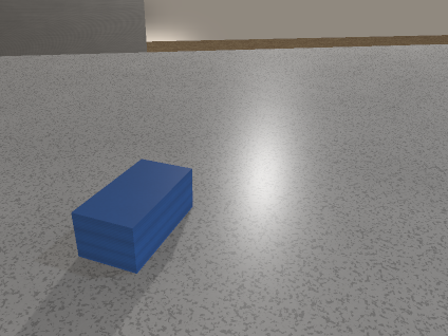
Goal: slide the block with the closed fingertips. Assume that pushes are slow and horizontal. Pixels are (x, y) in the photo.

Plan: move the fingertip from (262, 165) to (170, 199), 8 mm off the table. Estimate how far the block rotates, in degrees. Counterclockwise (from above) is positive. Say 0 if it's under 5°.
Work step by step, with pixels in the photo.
In the photo, it goes mostly left.
The center of mass is at (139, 209).
The push's line passes through the center of mass.
Pushing left, through the center of mass, slides it with almost no turn.
Answer: 0
